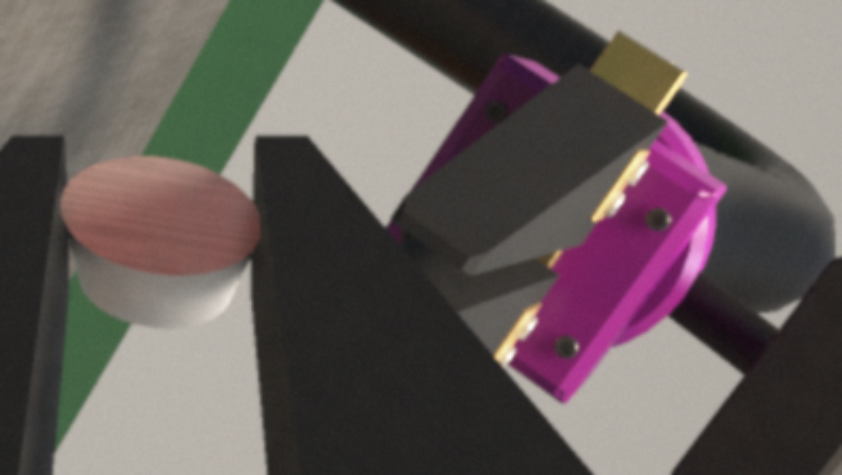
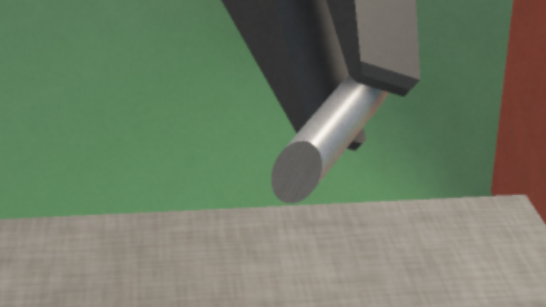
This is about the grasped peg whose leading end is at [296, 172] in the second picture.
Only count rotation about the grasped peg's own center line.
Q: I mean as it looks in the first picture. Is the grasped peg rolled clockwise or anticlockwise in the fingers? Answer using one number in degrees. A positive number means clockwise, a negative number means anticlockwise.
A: 9
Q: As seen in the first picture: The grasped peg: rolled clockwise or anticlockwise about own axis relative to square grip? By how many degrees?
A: 9° clockwise
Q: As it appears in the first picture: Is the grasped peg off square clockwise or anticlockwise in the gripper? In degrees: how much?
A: 9° clockwise
